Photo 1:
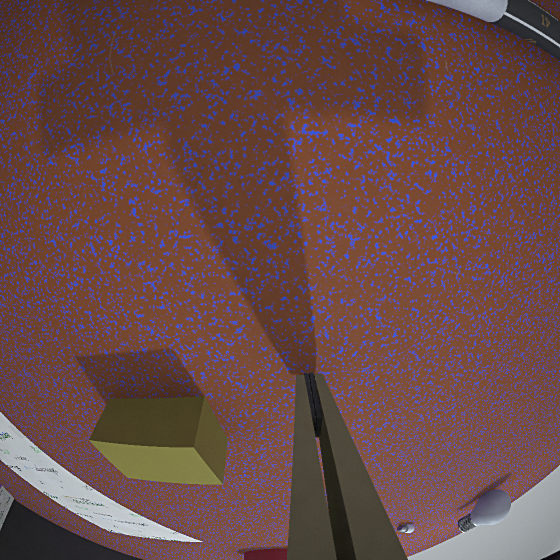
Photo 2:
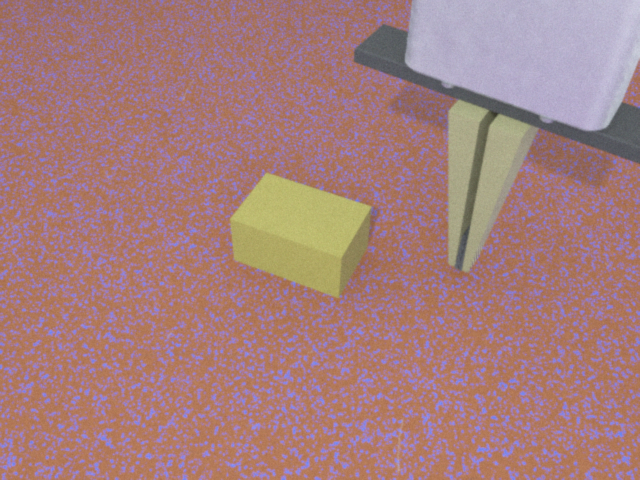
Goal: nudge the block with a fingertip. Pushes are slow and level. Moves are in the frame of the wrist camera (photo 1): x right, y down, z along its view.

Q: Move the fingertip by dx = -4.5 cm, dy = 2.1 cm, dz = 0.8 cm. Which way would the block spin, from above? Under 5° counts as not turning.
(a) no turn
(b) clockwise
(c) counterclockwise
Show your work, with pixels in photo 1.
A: The push goes from (308, 382) to (195, 418).
In photo 1, it goes mostly left.
The center of mass is at (161, 442). Projected to the push's height, it's at (165, 428).
The push's line passes through the center of mass.
Pushing left, through the center of mass, slides it with almost no turn.
Answer: a

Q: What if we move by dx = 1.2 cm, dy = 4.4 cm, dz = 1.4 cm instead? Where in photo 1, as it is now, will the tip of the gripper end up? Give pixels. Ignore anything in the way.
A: (328, 457)

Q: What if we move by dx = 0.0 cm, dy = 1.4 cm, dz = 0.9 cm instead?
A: (305, 408)

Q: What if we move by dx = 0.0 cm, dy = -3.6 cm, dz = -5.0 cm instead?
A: (342, 283)
